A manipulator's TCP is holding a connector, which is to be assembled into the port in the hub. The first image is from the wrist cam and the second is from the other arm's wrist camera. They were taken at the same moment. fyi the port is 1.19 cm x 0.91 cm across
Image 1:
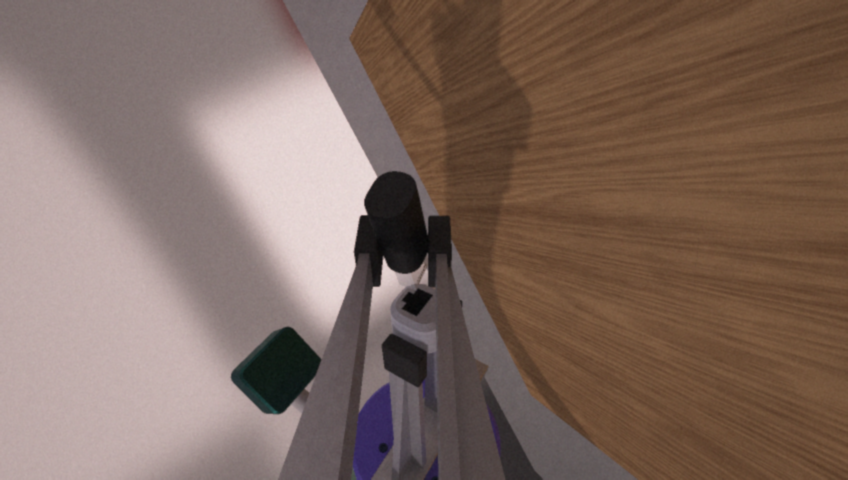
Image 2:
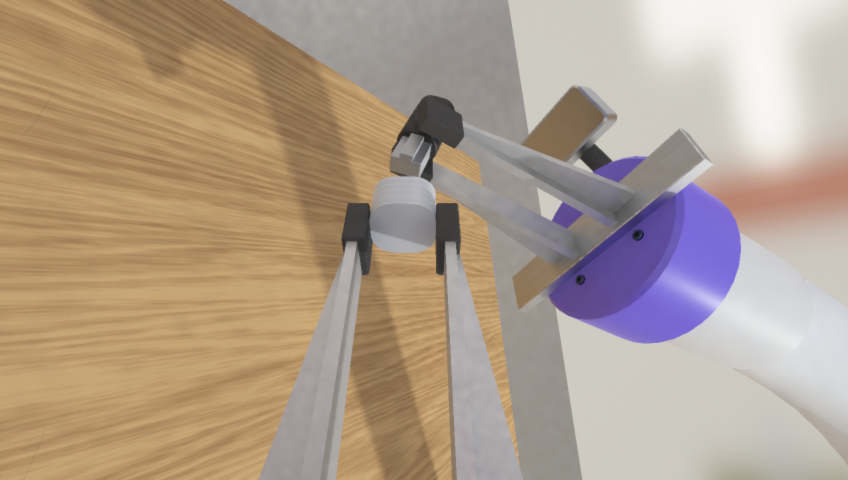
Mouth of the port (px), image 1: [417, 301]
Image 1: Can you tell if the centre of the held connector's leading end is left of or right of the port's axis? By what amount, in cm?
Left, 0.07 cm
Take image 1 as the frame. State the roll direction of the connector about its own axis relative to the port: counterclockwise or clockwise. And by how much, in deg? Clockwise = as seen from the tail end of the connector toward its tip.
Counterclockwise, 7 degrees
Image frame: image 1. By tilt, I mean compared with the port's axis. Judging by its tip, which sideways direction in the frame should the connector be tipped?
Left
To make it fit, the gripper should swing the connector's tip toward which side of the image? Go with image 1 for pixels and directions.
Left
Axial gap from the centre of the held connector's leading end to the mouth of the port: 1.40 cm
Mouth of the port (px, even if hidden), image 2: [405, 194]
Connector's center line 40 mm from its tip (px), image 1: [394, 208]
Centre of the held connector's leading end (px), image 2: [404, 167]
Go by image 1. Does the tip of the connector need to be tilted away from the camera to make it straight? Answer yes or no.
no
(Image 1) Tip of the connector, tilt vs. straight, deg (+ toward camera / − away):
-14°
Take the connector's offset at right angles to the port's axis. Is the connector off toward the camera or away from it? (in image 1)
away
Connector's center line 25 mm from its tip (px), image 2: [423, 134]
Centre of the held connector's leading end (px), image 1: [414, 274]
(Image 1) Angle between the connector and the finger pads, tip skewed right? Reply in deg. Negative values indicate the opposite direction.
7
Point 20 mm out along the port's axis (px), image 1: [416, 265]
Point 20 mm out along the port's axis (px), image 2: [407, 161]
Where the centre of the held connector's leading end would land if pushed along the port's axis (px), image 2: [403, 191]
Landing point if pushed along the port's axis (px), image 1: [415, 298]
